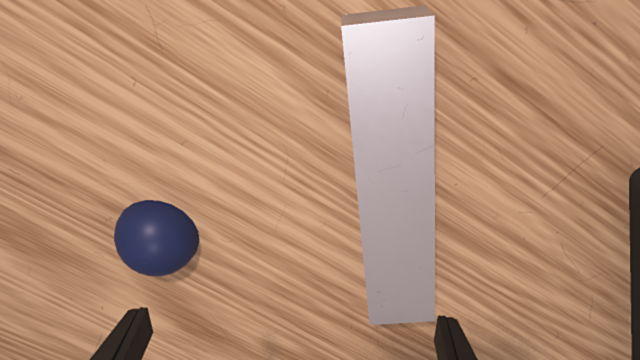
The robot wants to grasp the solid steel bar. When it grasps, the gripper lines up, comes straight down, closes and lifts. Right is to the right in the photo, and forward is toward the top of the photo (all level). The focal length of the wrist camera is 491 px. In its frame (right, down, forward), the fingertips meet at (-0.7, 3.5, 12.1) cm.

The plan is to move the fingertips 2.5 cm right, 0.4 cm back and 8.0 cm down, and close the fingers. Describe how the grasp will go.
It's held firmly, and lifts cleanly.
